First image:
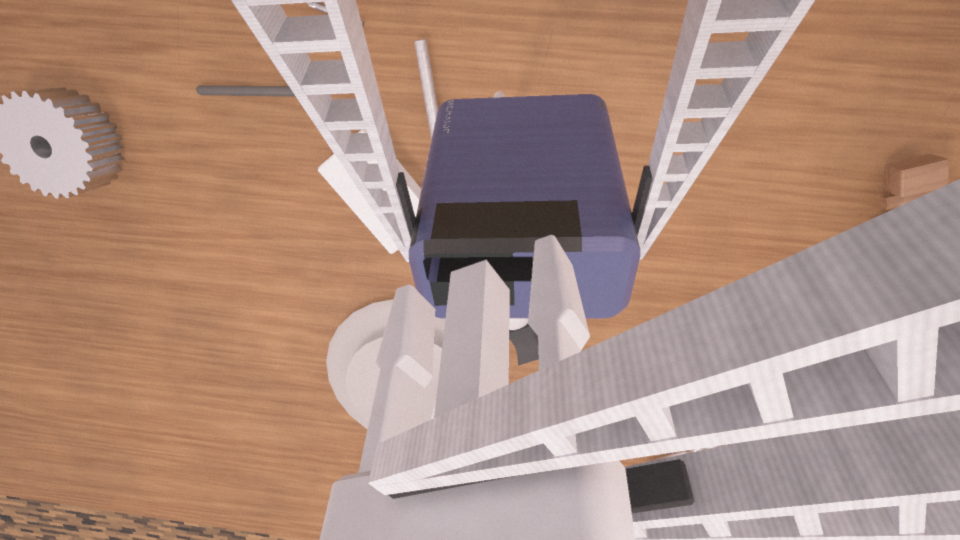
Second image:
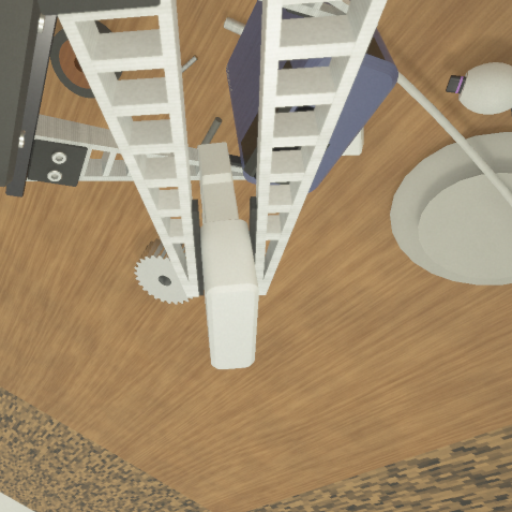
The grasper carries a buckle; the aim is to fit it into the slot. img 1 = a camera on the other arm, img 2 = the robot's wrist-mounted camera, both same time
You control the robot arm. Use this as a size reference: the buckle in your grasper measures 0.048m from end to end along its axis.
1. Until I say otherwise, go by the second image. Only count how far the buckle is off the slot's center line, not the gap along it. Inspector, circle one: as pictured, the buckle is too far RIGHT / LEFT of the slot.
Left
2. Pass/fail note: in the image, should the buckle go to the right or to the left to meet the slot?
To the right
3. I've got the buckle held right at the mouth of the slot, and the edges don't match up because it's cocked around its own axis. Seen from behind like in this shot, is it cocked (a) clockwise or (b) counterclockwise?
b
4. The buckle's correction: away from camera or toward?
Away from the camera.
